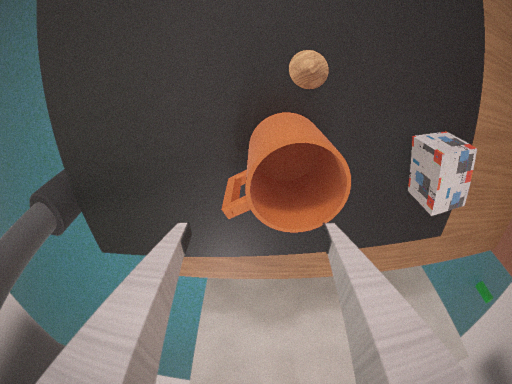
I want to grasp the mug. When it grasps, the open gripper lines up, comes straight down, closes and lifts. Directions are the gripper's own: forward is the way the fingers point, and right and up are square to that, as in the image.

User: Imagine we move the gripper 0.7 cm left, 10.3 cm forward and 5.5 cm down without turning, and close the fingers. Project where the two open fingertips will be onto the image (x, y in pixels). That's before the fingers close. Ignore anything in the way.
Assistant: [214, 207] and [283, 208]

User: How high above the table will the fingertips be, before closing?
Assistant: 5.2 cm

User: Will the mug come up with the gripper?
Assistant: No.
